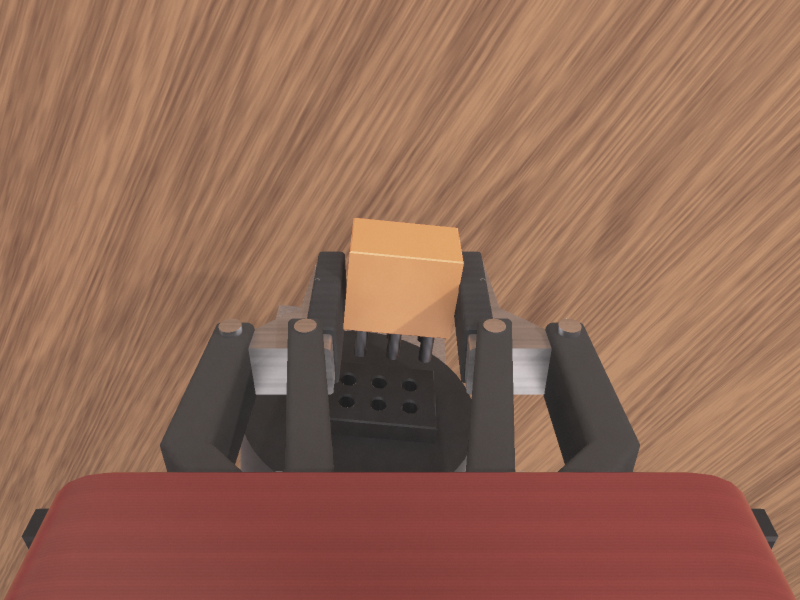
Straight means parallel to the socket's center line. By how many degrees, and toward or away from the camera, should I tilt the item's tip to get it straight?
3 degrees, away from the camera.
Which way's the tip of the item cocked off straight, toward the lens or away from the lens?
Toward
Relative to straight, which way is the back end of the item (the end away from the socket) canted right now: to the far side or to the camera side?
Far side
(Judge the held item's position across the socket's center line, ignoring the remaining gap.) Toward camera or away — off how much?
4.5 mm away from the camera.
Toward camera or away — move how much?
4.5 mm toward the camera.
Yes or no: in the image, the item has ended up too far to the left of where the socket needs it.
No
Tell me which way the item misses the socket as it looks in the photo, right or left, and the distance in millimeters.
Right, 1.5 millimeters
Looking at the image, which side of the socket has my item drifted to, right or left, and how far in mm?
Right, 1.5 mm
